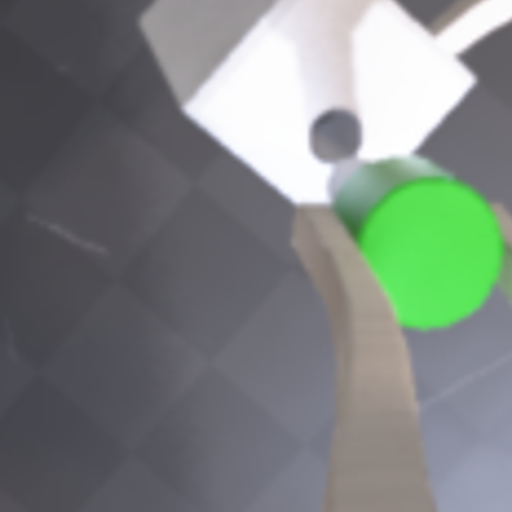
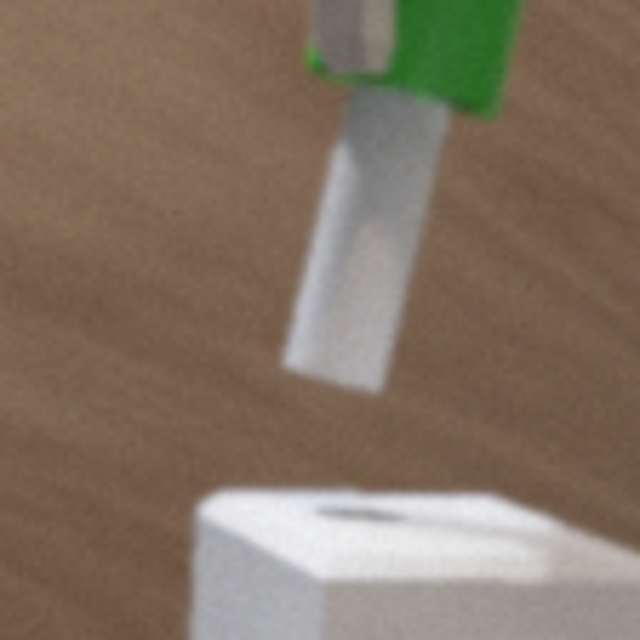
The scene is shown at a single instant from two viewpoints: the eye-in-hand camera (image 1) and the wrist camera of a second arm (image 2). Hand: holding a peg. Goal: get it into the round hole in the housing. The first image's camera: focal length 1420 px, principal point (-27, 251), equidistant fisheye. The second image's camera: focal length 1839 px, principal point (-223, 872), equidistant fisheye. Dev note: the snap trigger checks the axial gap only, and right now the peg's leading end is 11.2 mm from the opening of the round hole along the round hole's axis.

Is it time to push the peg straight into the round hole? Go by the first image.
Not yet. Swing the peg's rear end 5° to the right and 11° toward the bottom of the picture, pivoting on its leading end. Shift the peg 3.0 mm toward the top of the picture. Then guide it straight in.
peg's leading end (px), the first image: (355, 187)
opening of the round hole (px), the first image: (335, 137)
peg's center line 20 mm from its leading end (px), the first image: (388, 216)
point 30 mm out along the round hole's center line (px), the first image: (398, 220)
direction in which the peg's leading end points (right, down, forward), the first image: [0.07, -0.21, 0.97]
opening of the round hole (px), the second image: (358, 513)
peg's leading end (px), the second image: (333, 375)
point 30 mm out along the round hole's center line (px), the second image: (372, 151)
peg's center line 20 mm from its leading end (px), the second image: (389, 143)
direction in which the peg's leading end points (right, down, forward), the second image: [-0.18, 0.89, 0.42]
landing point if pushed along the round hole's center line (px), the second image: (326, 508)
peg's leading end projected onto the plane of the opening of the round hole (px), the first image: (334, 158)

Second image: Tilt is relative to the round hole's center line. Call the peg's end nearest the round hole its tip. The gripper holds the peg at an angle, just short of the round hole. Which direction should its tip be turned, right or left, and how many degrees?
Right, 12 degrees

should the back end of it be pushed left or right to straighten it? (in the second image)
left
